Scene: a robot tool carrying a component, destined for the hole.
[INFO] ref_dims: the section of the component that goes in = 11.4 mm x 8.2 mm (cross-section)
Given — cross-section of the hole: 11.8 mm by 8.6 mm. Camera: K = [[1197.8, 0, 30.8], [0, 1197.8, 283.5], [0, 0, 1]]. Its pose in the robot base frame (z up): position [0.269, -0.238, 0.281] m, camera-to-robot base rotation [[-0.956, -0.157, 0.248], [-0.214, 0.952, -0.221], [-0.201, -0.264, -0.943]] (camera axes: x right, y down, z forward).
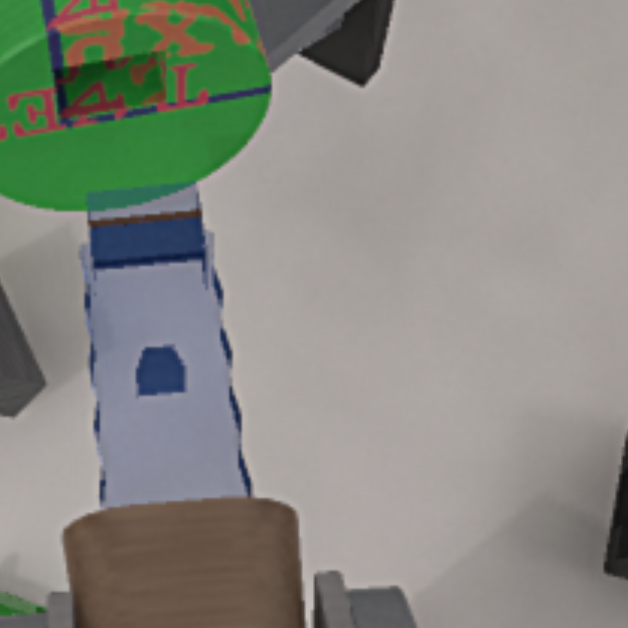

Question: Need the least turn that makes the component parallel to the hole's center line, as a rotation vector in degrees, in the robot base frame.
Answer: [-2, -2, 5]
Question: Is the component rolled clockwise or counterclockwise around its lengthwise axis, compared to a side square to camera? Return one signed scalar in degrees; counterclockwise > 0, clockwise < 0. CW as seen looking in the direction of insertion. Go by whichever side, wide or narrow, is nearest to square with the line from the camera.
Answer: -2
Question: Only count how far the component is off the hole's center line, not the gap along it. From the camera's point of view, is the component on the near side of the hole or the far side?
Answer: The far side.
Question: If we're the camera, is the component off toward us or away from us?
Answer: away from us
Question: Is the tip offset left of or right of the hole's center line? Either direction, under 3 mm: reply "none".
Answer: none
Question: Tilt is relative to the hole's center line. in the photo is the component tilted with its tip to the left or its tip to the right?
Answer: right
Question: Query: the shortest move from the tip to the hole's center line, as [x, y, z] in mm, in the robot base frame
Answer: [0.6, -1.0, 5.4]
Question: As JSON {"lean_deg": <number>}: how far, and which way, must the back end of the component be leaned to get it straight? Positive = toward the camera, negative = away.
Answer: {"lean_deg": -2}
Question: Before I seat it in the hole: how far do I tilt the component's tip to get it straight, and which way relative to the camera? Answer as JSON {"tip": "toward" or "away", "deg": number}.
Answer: {"tip": "toward", "deg": 2}
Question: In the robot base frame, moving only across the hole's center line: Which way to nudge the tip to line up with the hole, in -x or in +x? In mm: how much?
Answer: 0.6 mm +x
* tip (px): (142,208)
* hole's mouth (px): (111,85)
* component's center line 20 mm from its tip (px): (161,377)
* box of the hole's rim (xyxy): [53, 49, 166, 119]
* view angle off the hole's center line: 52 degrees
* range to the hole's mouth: 13.0 cm
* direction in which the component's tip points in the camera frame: [-0.04, -0.85, 0.52]
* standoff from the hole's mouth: 12.5 mm
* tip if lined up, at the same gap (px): (132,181)
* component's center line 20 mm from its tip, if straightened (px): (179,378)
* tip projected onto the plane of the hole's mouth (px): (122,115)
